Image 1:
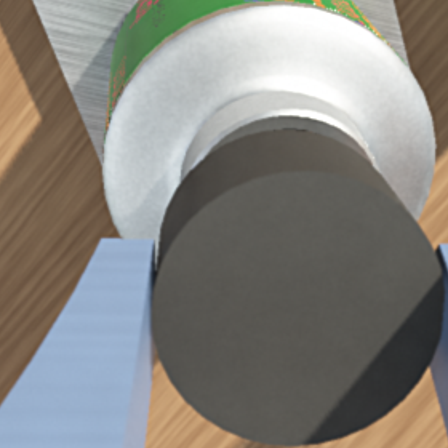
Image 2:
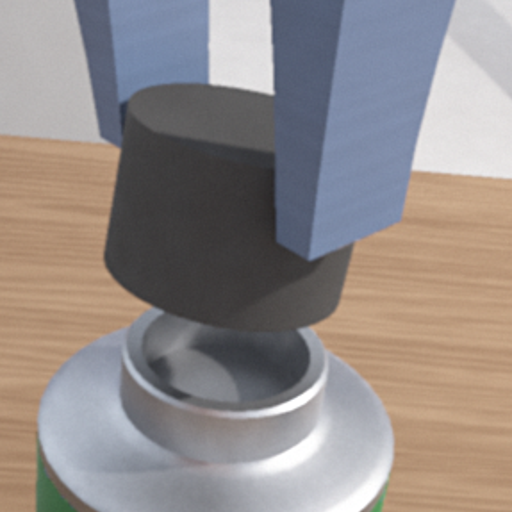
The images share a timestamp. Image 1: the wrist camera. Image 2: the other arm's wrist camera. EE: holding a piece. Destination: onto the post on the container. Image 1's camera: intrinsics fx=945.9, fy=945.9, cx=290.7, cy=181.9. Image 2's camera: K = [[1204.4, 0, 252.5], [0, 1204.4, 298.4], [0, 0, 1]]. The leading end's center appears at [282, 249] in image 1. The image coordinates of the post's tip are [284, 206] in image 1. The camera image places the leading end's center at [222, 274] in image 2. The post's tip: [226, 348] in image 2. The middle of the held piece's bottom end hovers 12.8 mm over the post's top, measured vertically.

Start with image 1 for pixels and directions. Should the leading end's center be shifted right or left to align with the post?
right
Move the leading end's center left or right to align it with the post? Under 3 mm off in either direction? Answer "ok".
ok
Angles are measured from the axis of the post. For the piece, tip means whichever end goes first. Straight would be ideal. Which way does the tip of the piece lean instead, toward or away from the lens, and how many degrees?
Away from the lens, 10°
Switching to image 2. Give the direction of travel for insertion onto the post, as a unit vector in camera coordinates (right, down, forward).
[-0.11, 0.83, 0.55]
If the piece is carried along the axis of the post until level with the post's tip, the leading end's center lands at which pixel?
[214, 343]
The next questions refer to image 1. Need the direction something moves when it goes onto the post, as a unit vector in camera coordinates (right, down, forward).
[-0.15, -0.41, 0.90]
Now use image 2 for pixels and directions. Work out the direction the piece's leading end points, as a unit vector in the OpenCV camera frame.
[-0.20, 0.89, 0.42]
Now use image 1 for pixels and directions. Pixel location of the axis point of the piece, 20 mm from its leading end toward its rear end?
[297, 301]
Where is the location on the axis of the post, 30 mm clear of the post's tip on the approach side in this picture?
[316, 307]
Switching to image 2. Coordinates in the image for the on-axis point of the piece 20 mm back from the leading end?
[248, 150]
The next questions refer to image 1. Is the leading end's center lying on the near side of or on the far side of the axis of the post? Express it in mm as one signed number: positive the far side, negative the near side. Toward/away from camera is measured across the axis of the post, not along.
0.1
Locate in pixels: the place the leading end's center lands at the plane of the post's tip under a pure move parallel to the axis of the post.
[271, 211]
